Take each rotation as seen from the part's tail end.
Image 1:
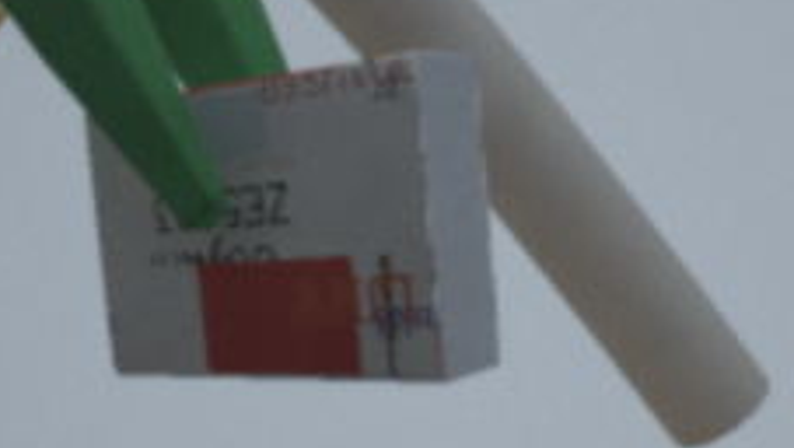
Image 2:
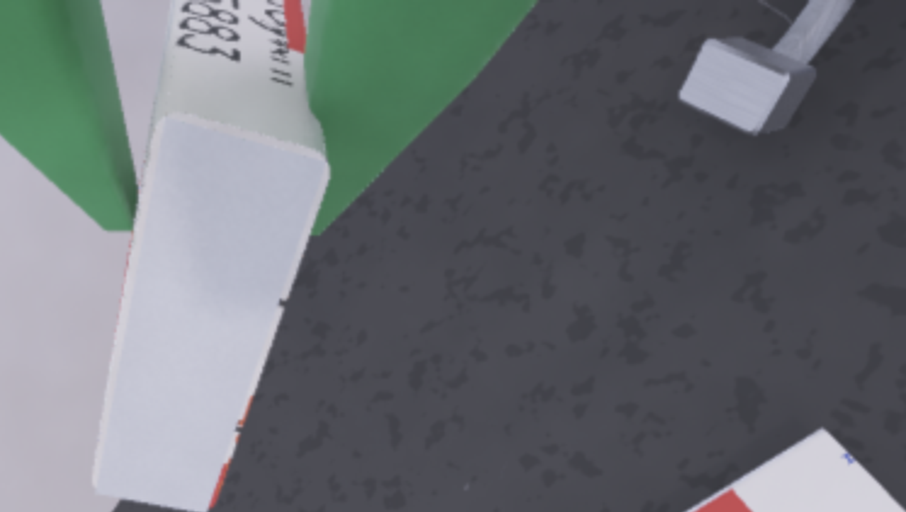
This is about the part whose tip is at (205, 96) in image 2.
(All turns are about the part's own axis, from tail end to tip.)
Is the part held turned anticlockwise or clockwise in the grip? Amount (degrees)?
13.9° clockwise
